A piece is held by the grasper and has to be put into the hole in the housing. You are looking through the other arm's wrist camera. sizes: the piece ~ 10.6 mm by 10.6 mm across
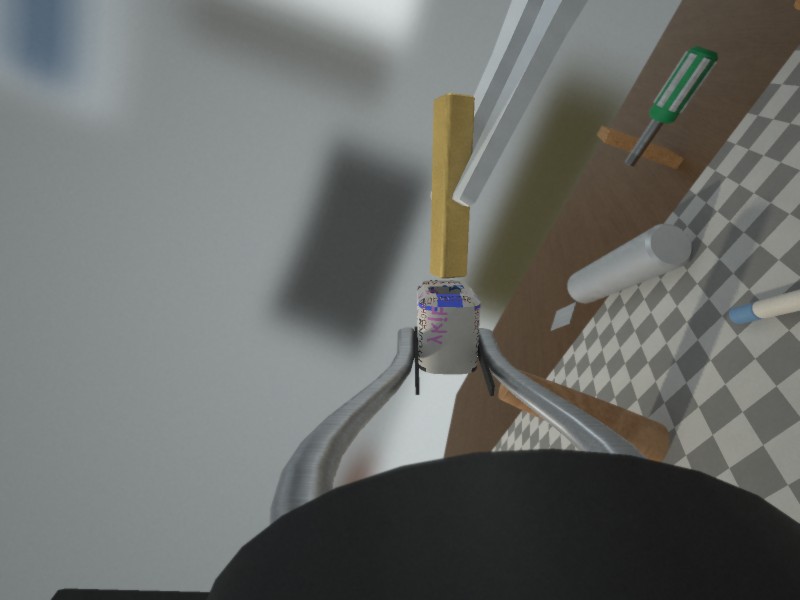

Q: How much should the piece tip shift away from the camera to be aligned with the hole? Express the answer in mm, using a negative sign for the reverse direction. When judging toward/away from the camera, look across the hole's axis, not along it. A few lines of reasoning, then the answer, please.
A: Tip at [448, 275], hole at [445, 289]
Gap along the axis ≈ 4.8 mm
Pushed straight in, it lands at [447, 288]
Its miss has a component of 1.4 px away from the camera
Scale that way ≈ 0.63 px/mm
Offset = 1.4 / 0.63 = 2.2 mm
So: -2.2
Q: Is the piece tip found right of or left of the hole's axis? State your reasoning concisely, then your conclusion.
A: Tip at [448, 275], hole at [445, 289]
Gap along the axis ≈ 4.8 mm
Pushed straight in, it lands at [447, 288]
Its miss has a component of 2.3 px right
Scale that way ≈ 2.81 px/mm
Offset = 2.3 / 2.81 = 0.8 mm
So: right
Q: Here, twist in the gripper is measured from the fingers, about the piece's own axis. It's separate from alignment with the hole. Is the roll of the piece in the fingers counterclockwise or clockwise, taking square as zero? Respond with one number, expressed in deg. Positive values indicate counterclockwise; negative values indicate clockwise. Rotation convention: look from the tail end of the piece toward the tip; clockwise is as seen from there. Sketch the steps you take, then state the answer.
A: Across its tip, its midline runs from [436, 276] to [459, 274]
Square in the fingers, that would run from [436, 276] to [459, 274]
So it's rolled about 0°
So: 0
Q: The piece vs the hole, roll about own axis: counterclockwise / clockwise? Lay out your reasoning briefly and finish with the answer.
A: Across its tip, its midline runs from [436, 276] to [459, 274]
Matched to the hole, that would run from [434, 275] to [461, 275]
So it's rolled about 24° counterclockwise
So: counterclockwise
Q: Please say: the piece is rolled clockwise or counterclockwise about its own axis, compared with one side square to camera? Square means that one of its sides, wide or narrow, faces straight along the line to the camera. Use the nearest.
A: counterclockwise
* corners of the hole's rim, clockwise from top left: [428, 286], [459, 286], [463, 293], [429, 293]
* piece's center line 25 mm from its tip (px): [450, 203]
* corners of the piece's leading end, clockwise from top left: [430, 273], [452, 272], [466, 276], [442, 278]
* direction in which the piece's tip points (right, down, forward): [0.00, 0.97, 0.26]
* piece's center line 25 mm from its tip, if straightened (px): [450, 203]
